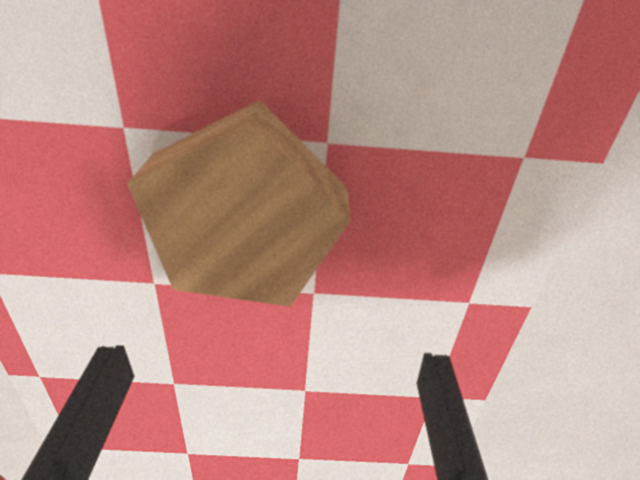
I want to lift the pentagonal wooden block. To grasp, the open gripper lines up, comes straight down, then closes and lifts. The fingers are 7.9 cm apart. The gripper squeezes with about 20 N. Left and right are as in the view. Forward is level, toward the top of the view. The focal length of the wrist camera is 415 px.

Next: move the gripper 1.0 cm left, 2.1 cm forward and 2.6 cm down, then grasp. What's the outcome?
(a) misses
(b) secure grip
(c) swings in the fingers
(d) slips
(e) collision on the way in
b
